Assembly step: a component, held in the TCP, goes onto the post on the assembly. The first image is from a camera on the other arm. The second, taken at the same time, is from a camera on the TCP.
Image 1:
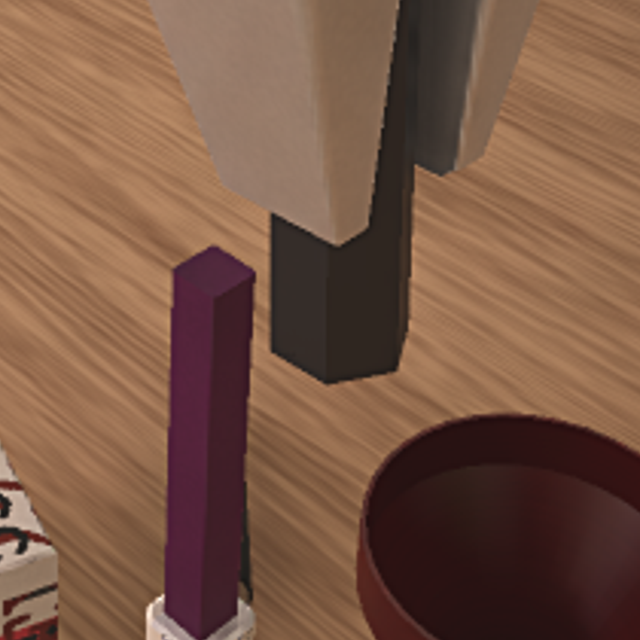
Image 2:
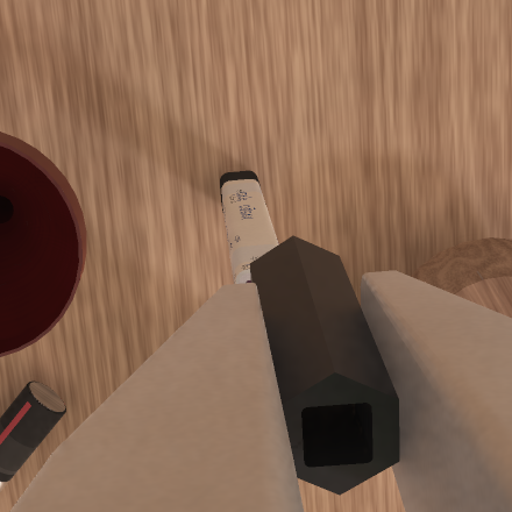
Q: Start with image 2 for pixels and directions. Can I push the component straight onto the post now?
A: Not yet. Swing the component's rear end 4 degrees towards the camera, pivoting on its leading end. Move the component 5.3 mm left and 17.8 mm away from the camera. Then push it straight on.
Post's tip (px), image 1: (214, 270)
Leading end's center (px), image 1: (340, 341)
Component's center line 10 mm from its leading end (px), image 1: (341, 252)
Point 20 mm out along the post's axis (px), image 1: (220, 106)
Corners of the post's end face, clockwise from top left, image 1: (170, 269), (214, 243), (257, 272), (214, 298)
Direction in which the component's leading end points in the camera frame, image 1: [0.02, 0.92, 0.40]
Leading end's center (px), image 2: (295, 282)
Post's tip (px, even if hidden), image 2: (287, 399)
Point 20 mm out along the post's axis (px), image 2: (302, 463)
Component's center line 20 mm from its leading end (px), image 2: (312, 344)
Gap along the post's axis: 3.4 mm
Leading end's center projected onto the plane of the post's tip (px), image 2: (293, 275)
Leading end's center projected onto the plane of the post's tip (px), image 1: (337, 369)
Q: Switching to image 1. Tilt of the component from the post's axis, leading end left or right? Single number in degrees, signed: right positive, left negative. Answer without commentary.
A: 3
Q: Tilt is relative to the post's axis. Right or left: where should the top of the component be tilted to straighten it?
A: right
